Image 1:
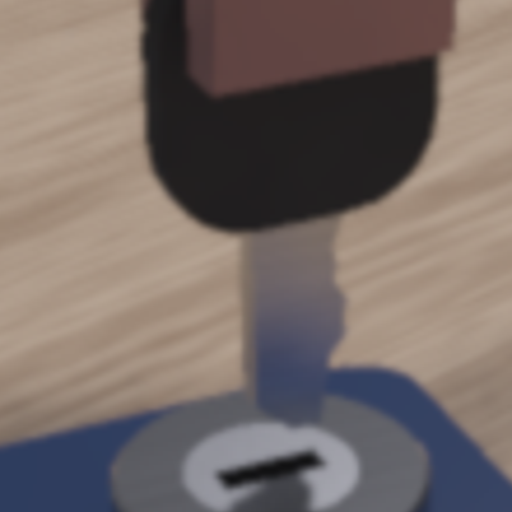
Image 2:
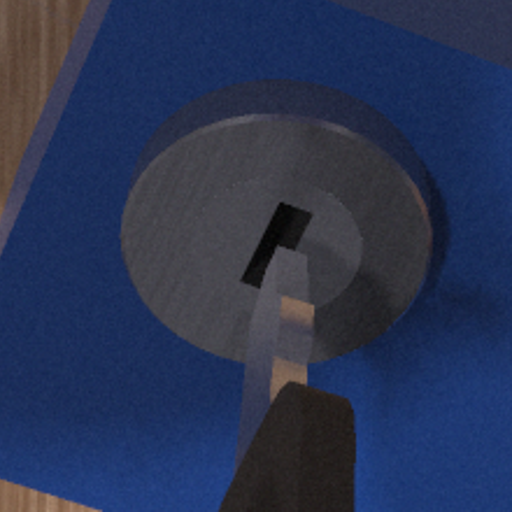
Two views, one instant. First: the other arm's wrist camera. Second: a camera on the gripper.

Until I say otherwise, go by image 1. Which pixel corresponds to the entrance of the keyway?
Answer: [270, 469]

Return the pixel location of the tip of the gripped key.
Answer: [299, 419]

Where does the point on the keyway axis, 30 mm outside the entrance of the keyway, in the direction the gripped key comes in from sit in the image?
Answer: [262, 145]

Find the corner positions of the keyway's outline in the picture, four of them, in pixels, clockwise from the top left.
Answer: [212, 473], [313, 448], [328, 466], [226, 491]

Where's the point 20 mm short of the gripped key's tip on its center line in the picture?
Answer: [295, 204]

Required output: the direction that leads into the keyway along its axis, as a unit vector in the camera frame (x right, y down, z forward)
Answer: [0.02, 0.87, 0.49]

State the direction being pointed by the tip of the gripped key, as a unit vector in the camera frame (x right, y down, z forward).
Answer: [0.02, 0.87, 0.49]

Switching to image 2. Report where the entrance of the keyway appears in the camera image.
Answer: [276, 247]

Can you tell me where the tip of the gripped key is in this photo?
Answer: [286, 262]

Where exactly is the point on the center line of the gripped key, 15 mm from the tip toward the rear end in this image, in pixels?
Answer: [274, 410]

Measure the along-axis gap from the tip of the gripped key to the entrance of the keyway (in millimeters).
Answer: 4.4

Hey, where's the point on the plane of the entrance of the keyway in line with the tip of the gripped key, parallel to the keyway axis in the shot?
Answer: [289, 225]

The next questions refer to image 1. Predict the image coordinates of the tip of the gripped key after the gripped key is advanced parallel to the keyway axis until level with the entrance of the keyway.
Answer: [300, 463]

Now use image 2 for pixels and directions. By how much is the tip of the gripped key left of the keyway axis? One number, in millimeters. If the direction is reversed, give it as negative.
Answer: -1.0

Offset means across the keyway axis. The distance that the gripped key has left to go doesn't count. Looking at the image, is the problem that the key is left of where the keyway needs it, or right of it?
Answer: It's right of it.

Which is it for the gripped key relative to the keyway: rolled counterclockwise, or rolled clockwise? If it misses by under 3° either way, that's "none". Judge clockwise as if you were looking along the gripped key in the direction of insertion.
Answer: none

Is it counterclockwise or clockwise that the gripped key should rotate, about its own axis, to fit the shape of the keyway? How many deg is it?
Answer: 1° clockwise

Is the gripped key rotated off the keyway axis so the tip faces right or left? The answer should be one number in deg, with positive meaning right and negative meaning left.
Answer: 0

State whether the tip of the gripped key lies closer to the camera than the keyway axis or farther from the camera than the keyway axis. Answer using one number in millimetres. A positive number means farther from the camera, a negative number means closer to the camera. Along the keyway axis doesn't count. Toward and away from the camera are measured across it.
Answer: -2.5

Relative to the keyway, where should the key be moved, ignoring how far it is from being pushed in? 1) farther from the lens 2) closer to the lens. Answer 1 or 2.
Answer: 1
